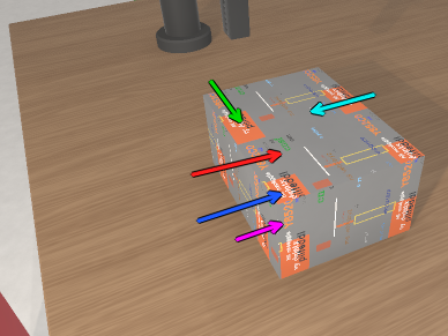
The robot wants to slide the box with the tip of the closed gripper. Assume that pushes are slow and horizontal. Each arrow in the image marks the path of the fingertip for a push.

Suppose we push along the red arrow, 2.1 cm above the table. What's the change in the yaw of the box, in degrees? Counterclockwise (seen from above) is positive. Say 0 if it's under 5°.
-20
